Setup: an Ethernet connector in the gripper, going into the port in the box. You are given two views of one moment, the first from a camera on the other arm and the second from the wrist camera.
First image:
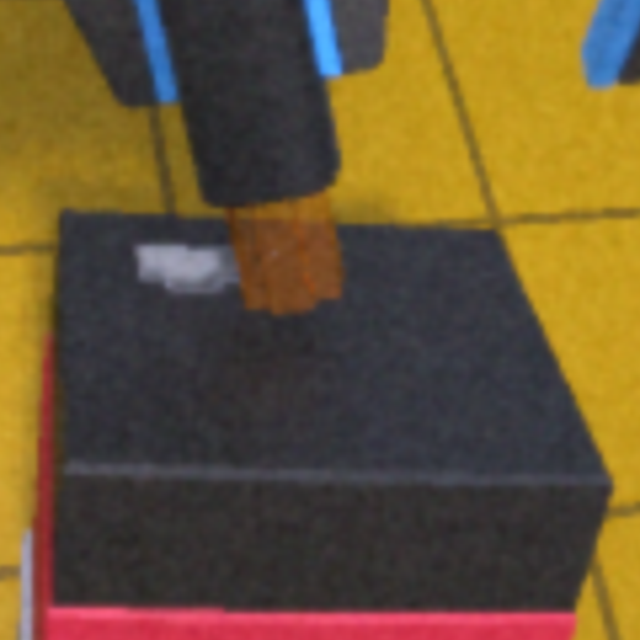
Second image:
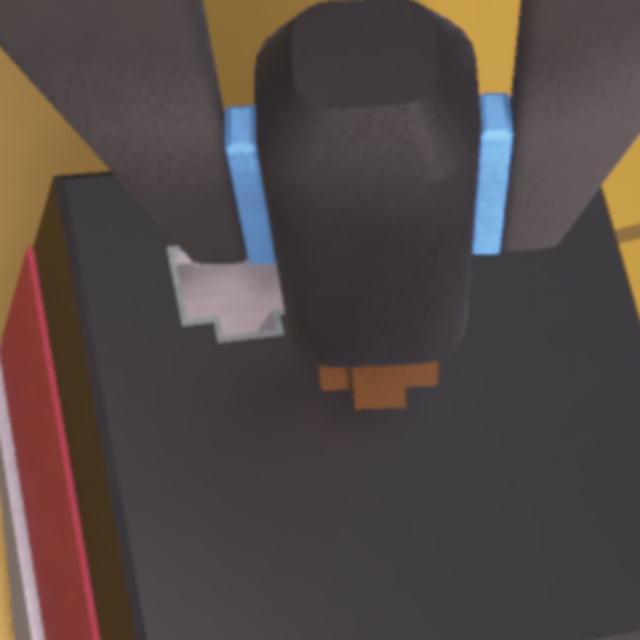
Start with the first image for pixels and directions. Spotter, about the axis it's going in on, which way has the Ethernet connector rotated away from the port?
Clockwise

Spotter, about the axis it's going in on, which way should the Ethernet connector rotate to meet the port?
Counterclockwise

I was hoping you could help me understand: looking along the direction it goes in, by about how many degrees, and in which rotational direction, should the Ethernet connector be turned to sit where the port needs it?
12° counterclockwise

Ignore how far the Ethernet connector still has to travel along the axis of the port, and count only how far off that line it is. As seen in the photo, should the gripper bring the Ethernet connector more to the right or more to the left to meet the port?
It should bring it more to the left.

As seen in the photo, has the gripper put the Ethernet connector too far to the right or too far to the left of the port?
It has put it too far to the right.

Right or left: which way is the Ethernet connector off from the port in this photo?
It's off to the right.

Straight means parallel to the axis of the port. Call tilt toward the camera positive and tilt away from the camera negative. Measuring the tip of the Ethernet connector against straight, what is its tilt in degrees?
+5°

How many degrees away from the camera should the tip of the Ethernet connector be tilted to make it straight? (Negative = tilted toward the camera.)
5°

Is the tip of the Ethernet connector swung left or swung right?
It's swung right.

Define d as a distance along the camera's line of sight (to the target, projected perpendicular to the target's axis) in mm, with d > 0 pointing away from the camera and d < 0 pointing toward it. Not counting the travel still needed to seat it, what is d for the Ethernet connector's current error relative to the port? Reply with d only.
-9
